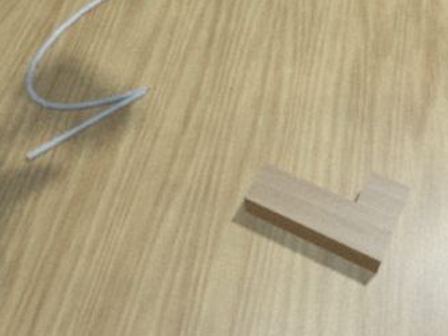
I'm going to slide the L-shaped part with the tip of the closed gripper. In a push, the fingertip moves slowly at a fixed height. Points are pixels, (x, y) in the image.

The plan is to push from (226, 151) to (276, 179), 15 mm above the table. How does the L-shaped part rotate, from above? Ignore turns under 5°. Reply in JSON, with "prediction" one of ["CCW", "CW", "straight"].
{"prediction": "straight"}
